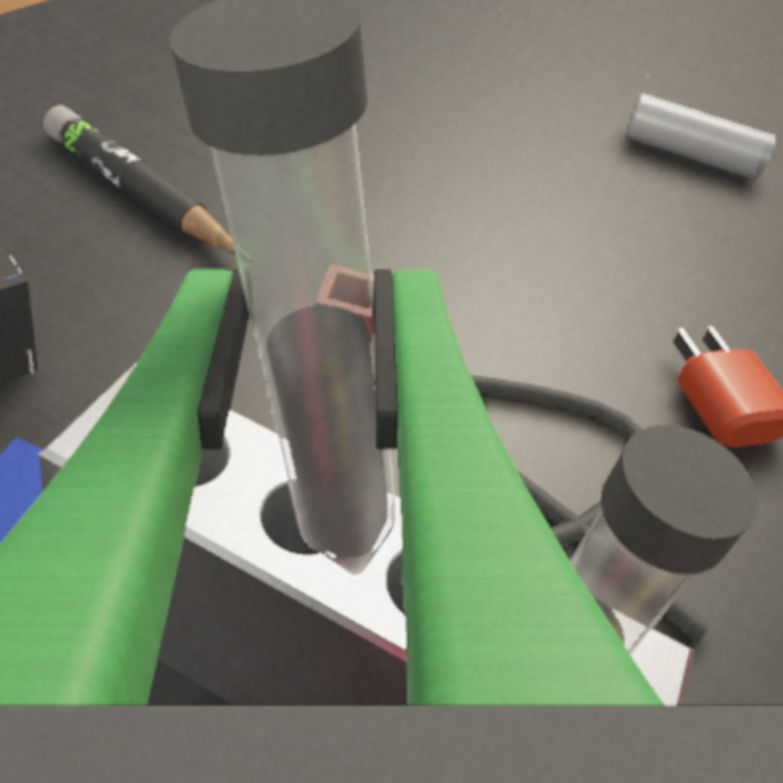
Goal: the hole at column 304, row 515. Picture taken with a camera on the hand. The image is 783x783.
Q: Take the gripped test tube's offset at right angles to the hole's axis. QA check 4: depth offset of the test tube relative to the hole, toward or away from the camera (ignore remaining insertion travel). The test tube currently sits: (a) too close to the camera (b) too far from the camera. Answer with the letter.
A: a

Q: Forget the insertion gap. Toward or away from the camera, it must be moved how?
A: Away from the camera

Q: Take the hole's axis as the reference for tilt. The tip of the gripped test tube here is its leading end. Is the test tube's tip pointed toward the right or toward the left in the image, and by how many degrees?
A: Toward the right, 14.7°

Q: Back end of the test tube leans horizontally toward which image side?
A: Left

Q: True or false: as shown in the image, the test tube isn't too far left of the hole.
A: True
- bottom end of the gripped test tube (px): x=355, y=565
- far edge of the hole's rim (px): x=314, y=481
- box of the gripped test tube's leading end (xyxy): [344, 555, 367, 575]
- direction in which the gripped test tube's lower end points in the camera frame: [0.09, 0.74, 0.66]
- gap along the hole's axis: 12.5 mm
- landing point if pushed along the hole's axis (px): x=345, y=600
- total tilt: 14.7°
